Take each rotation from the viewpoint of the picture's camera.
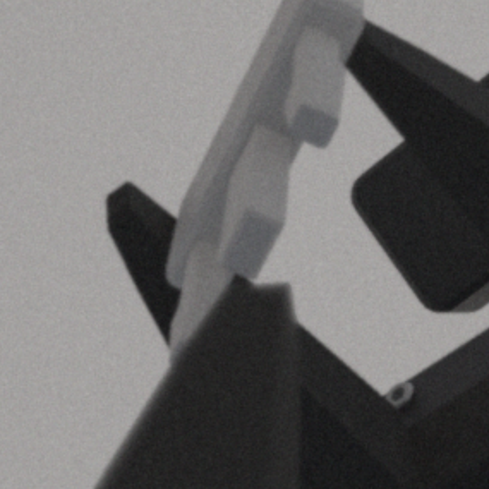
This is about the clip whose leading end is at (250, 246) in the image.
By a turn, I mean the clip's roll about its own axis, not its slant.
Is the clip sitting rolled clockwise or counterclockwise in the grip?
Counterclockwise
